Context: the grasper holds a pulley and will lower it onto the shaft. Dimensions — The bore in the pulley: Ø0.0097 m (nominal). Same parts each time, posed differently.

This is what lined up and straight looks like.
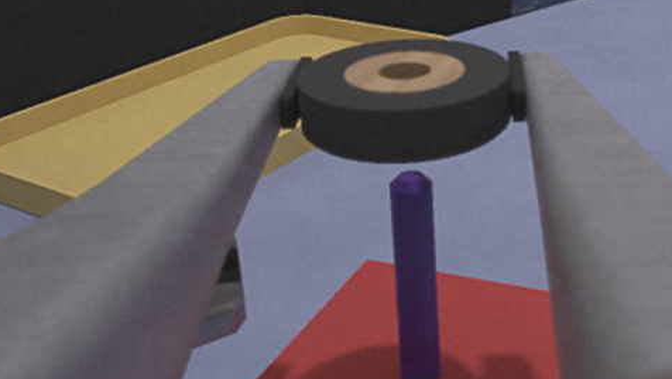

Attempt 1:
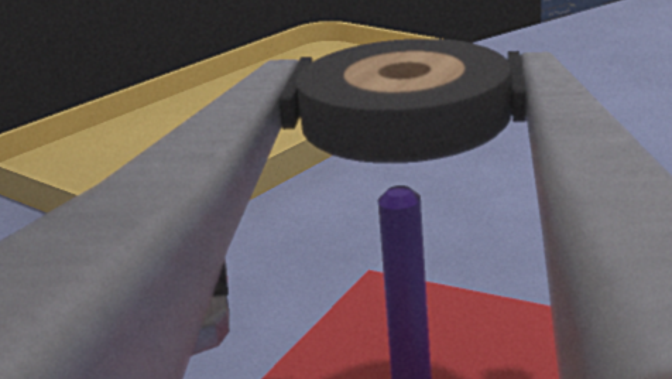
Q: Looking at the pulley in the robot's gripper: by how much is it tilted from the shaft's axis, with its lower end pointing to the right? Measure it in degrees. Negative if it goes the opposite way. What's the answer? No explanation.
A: 0
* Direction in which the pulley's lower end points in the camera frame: [0.03, 0.96, 0.29]
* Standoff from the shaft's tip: 14.5 mm

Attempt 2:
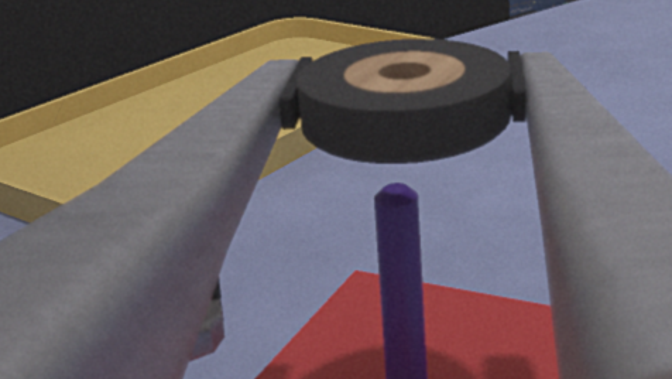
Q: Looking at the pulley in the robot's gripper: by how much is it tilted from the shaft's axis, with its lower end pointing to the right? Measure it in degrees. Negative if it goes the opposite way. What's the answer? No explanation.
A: 0
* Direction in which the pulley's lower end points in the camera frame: [0.02, 0.96, 0.29]
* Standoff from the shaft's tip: 11.4 mm

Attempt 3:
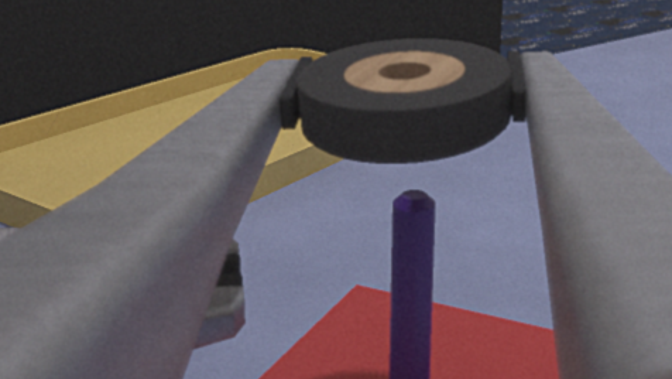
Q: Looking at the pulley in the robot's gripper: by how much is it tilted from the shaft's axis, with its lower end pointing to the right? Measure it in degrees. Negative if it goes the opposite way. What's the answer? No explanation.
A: 4
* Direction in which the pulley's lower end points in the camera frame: [0.02, 0.96, 0.29]
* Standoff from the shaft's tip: 14.5 mm

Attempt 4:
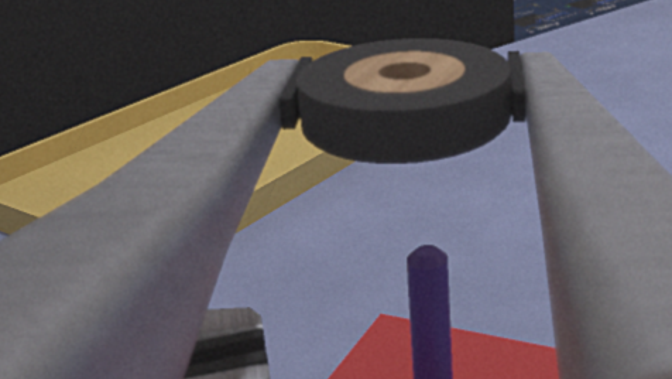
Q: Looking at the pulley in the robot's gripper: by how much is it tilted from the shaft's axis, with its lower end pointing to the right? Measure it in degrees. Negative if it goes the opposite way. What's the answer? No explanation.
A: 0
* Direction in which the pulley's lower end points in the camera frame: [0.02, 0.96, 0.29]
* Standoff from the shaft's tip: 28.1 mm

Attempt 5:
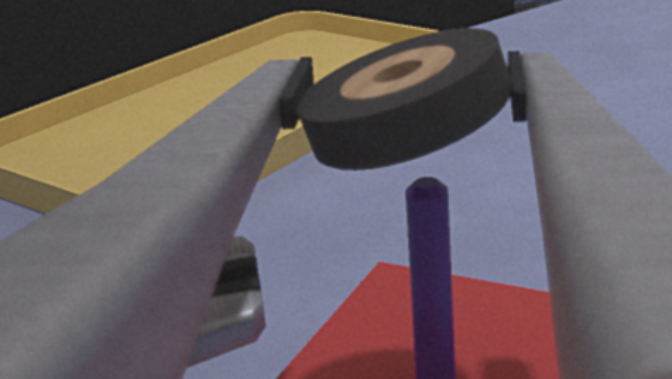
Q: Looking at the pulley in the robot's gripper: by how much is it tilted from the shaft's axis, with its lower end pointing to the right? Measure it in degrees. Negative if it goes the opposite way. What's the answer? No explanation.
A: 16
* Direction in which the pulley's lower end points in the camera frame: [0.29, 0.91, 0.28]
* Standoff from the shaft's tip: 12.7 mm

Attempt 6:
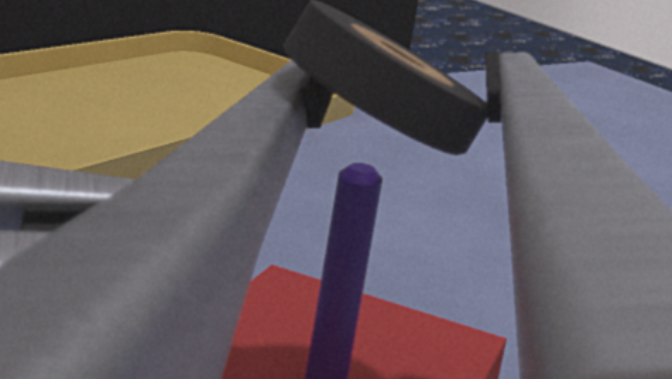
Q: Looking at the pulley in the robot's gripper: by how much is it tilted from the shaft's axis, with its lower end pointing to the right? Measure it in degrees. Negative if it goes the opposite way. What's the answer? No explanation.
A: -22
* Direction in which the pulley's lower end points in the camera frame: [-0.52, 0.85, 0.00]
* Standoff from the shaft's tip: 12.5 mm
